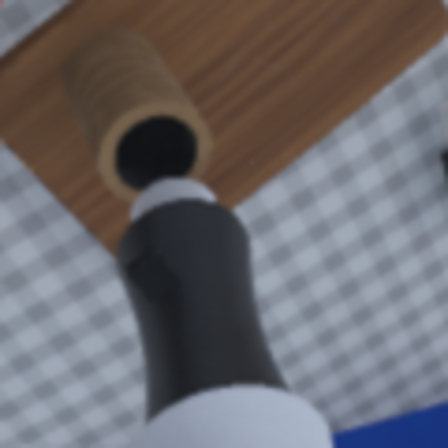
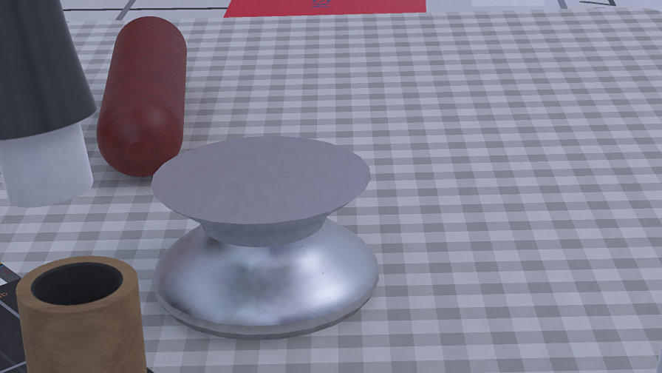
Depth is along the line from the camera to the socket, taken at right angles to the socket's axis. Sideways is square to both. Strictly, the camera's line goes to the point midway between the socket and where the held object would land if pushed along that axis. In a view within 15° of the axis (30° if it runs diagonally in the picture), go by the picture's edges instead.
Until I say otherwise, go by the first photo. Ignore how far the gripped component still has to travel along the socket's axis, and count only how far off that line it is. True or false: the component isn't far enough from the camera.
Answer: False

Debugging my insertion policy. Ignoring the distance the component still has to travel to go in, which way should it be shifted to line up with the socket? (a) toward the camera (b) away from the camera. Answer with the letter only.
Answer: a

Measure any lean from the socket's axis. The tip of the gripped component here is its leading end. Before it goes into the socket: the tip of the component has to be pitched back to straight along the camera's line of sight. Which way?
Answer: Toward the lens

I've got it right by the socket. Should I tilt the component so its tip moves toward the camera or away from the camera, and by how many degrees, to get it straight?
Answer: Tip toward the camera, 4.8°

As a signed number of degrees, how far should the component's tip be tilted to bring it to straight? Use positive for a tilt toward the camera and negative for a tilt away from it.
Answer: +4.8°

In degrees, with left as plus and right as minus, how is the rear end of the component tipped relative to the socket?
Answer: +7.7°

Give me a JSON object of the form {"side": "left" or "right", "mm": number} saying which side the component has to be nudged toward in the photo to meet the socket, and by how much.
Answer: {"side": "right", "mm": 2.1}
